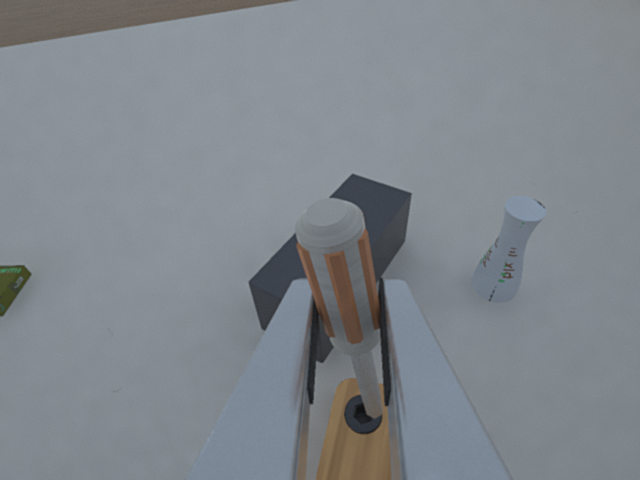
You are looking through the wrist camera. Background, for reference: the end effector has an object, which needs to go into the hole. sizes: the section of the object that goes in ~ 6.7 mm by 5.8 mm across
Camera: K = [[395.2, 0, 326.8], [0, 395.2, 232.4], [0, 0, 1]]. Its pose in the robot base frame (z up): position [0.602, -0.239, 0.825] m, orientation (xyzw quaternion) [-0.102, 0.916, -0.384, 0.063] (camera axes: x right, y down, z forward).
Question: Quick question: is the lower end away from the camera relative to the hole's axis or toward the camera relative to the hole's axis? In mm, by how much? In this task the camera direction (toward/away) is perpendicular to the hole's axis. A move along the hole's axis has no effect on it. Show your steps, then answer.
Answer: Lower end at (374, 409), hole at (363, 412)
Gap along the axis ≈ 17.8 mm
Pushed straight in, it lands at (372, 427)
Its miss has a component of 13.2 px toward the camera
Scale that way ≈ 2.51 px/mm
Offset = 13.2 / 2.51 = 5.3 mm
Answer: Toward, 5.3 mm

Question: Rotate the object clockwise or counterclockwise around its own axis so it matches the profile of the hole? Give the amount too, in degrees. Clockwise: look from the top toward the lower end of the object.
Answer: Clockwise, 11°

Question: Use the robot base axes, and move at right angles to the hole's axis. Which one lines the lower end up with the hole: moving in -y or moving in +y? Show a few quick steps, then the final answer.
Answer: Move right ≈ -4.3 mm, along [-1.00, -0.07, 0.00]
Move away from the camera ≈ 5.3 mm, along [0.07, -1.00, 0.00]
y: -4.3 × -0.07 + 5.3 × -1.0 = -5.0 mm
Answer: -y

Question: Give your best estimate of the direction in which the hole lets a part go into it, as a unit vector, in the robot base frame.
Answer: [0.00, 0.00, -1.00]

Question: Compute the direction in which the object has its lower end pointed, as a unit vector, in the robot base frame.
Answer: [-0.15, -0.01, -0.99]

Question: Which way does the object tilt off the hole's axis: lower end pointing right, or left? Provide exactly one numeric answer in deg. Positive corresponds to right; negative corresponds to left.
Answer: 9

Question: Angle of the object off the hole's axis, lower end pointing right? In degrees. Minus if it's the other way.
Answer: 9

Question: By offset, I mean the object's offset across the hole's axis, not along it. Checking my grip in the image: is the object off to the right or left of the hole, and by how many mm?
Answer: Right, 4.3 mm

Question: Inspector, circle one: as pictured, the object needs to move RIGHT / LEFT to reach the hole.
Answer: Left

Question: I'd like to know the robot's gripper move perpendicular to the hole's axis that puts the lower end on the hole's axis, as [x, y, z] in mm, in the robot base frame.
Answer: [4.6, -4.9, 0.0]
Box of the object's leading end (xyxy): [367, 402, 381, 417]
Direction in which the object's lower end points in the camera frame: [0.18, 0.72, 0.66]
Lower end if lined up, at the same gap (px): (364, 394)
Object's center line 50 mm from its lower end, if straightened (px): (382, 339)
